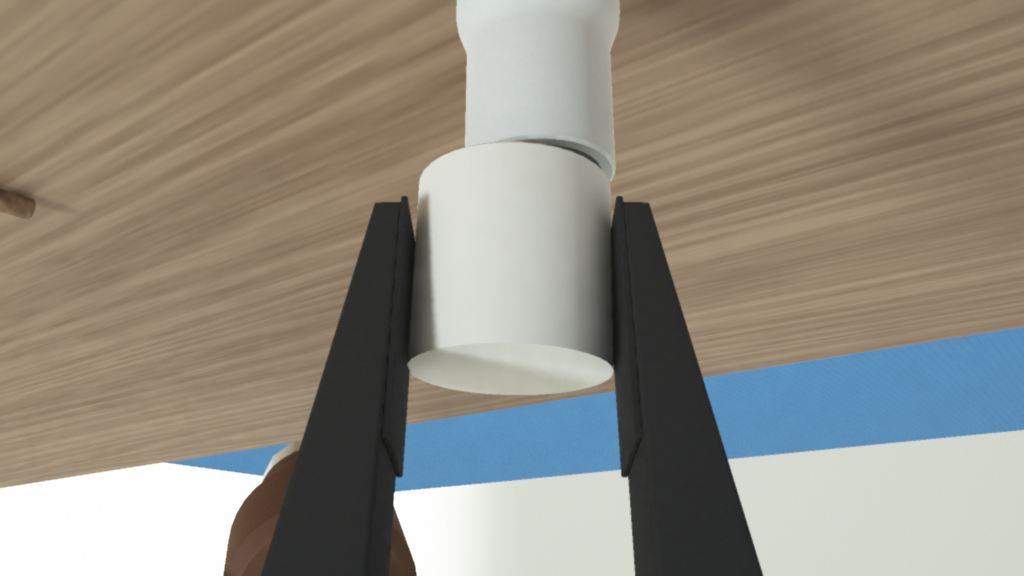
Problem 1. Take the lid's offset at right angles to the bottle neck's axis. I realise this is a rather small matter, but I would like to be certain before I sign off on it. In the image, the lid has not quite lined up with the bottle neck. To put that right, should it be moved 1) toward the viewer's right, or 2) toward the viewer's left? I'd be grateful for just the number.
1

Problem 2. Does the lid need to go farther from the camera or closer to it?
Farther from the camera, by 0.8 mm.
